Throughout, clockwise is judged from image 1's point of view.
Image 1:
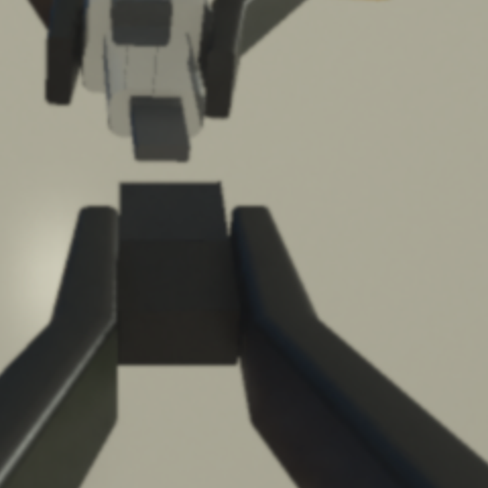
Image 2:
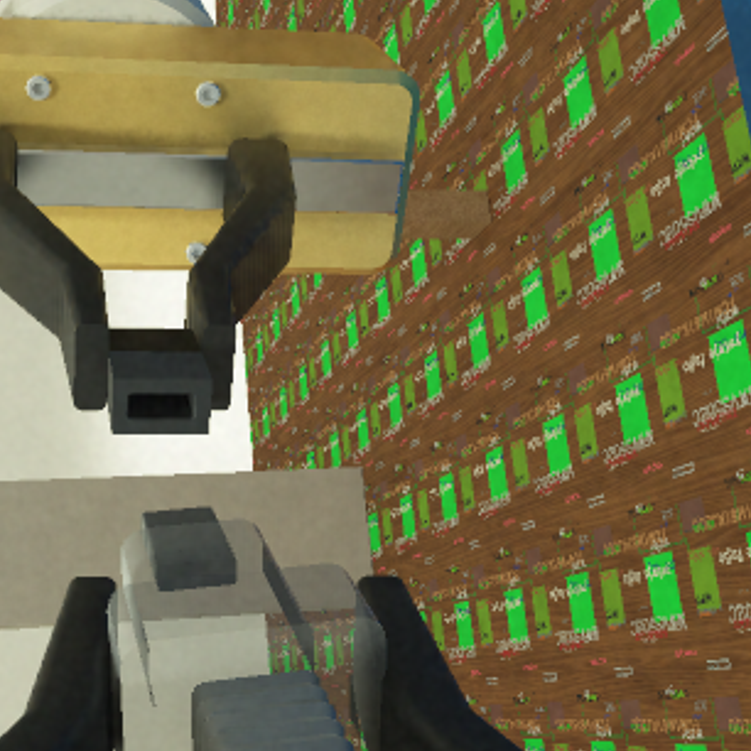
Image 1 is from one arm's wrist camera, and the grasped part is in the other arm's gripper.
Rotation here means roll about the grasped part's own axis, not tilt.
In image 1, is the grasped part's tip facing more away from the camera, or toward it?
toward

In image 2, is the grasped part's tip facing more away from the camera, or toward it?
away

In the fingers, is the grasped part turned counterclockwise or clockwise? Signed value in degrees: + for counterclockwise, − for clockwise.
-1.7
